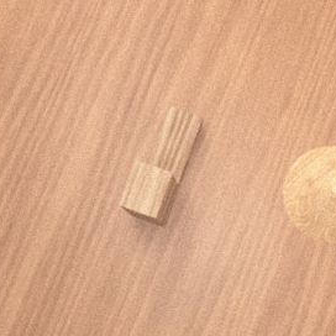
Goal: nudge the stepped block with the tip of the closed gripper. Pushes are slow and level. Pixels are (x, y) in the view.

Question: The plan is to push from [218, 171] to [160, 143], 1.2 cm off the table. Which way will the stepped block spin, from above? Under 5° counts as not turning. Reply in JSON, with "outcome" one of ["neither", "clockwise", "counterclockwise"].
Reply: {"outcome": "counterclockwise"}
